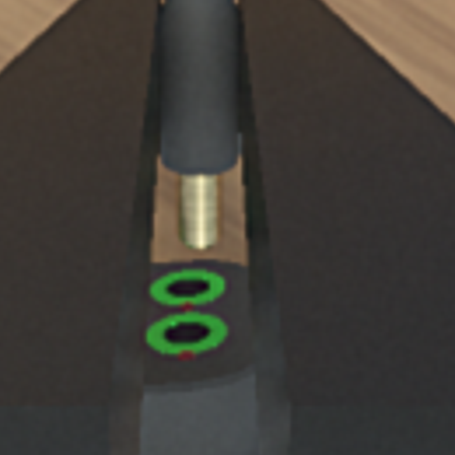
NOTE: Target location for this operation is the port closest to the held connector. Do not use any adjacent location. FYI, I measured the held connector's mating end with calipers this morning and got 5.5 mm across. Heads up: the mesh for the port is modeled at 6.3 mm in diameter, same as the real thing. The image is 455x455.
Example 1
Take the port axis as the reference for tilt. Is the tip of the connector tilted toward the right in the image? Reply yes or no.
no
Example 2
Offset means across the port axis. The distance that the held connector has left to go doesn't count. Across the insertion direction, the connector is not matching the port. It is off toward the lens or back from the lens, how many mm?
Toward the lens, 2 mm.
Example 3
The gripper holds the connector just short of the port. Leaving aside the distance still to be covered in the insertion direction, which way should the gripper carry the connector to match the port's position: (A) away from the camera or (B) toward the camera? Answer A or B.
A
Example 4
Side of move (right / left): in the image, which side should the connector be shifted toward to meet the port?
Left
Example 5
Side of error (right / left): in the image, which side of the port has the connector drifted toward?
Right
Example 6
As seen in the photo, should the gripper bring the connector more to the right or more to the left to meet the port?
It should bring it more to the left.
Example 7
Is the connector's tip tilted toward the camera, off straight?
No.
